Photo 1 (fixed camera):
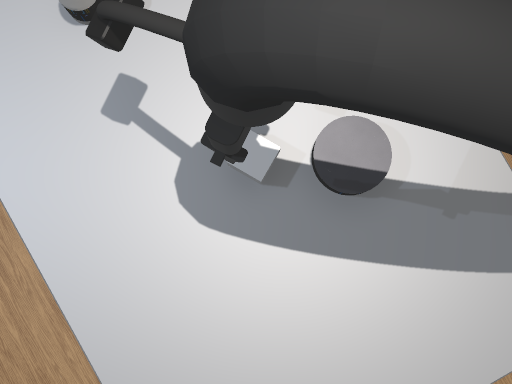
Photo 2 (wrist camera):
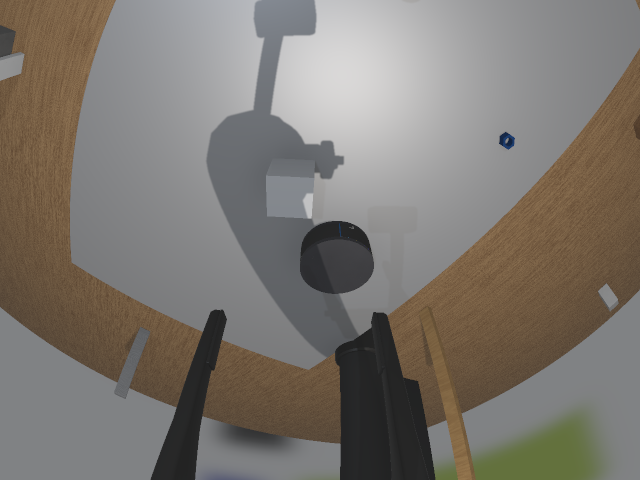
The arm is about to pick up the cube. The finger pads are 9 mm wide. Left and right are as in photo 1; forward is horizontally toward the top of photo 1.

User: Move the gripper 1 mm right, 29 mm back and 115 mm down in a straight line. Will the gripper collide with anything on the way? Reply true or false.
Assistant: false
